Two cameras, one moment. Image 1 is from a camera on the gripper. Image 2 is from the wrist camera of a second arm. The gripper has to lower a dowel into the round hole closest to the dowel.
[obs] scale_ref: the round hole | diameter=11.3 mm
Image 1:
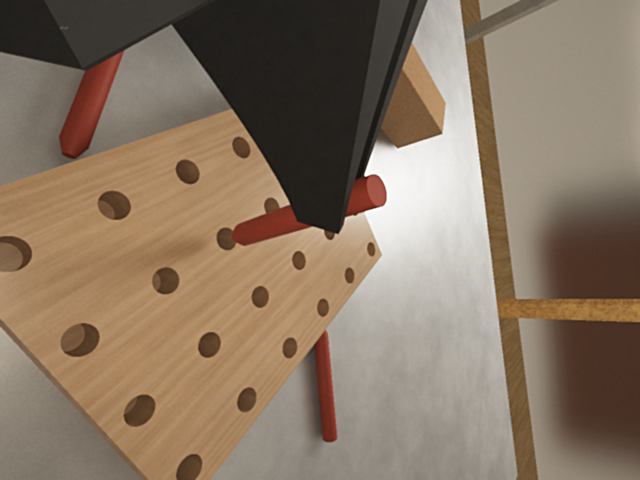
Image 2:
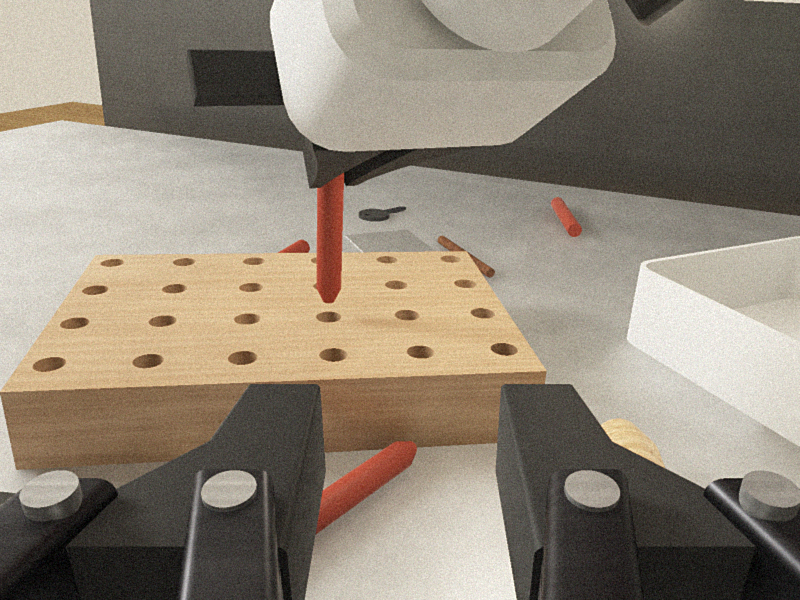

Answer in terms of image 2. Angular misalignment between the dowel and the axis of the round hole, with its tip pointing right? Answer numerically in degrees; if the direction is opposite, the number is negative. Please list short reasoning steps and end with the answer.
Tip at [328, 300]
50 mm back along its center line: [330, 191]
If it were straight, that would be at [328, 188]
The difference has a component of 1.4 px right
At about 2.48 px/mm, that's 1.4 / 2.48 = 0.6 mm
Its tail end leans asin(0.6 / 50) = 1° that way, so its tip points left
So: -1
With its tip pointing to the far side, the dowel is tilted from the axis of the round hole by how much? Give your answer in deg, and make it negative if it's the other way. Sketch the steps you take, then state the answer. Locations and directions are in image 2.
If it were straight, the dowel would be seen about 66° from end-on
It's seen about 62° from end-on
Its tail end leans 66 - 62 = 4° to the near side, so its tip points to the far side
So: +4
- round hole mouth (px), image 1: [226, 238]
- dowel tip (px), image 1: [236, 236]
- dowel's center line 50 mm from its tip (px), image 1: [309, 212]
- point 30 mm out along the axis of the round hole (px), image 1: [266, 230]
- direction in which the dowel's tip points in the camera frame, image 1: [-0.71, 0.16, 0.68]
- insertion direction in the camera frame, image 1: [-0.75, 0.10, 0.66]
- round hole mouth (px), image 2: [328, 317]
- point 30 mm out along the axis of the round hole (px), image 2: [328, 252]
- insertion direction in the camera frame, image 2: [-0.05, 0.92, 0.40]
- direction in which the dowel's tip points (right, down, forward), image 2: [-0.07, 0.89, 0.46]
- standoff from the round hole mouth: 7.7 mm
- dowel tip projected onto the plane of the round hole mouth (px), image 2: [328, 317]
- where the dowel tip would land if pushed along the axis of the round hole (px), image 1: [226, 238]
